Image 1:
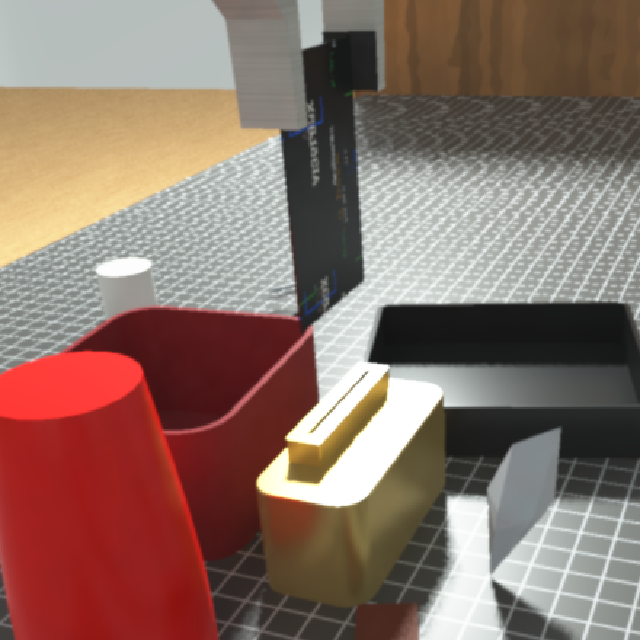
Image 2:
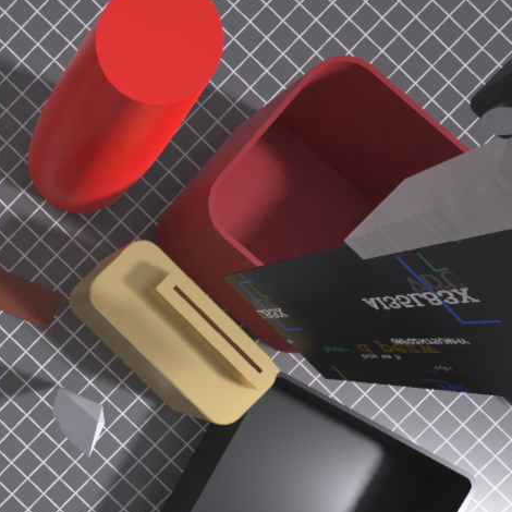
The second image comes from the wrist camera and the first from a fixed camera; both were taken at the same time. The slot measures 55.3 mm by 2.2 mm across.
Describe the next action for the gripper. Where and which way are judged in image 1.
It's lined up and straight, so guide it straight in.
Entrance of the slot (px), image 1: (340, 400)
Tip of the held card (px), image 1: (334, 305)
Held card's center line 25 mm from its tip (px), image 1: (328, 236)
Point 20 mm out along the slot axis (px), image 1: (337, 350)
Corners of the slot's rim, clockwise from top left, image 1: (366, 369), (371, 370), (312, 434), (306, 433)
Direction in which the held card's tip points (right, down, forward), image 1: [0.06, 0.88, 0.47]
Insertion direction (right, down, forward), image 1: [0.06, 0.88, 0.48]
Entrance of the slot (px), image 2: (217, 329)
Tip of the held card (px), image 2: (274, 327)
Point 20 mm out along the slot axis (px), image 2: (245, 328)
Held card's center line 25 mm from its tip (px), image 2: (329, 324)
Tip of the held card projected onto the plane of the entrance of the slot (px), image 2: (218, 329)
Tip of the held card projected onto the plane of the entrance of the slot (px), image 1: (341, 400)
